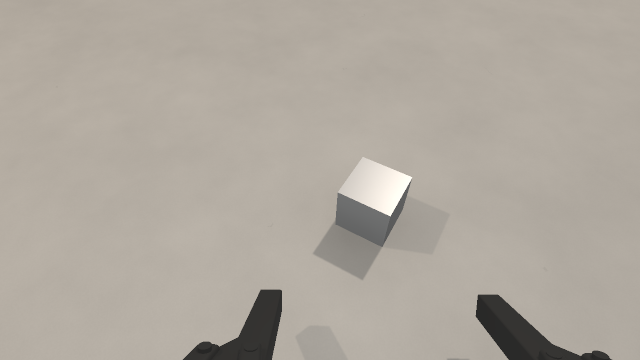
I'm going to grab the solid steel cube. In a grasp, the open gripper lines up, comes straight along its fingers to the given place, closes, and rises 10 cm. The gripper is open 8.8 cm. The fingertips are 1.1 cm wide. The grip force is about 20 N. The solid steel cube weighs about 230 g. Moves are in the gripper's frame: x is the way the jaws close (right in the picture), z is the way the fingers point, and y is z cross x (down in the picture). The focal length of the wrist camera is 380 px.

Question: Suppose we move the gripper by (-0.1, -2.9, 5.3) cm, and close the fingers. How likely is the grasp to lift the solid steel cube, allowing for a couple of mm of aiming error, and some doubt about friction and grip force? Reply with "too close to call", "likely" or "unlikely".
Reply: too close to call

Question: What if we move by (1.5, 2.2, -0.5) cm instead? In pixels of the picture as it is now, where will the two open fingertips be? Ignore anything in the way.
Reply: (314, 352) and (510, 357)

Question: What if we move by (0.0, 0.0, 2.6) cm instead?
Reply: (287, 277) and (456, 281)

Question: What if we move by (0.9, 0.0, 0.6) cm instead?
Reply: (303, 295) and (490, 299)

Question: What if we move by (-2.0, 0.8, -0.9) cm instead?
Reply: (233, 328) and (437, 332)

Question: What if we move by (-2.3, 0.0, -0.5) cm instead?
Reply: (229, 306) and (429, 310)

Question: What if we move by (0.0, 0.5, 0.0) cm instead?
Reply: (281, 311) and (475, 316)
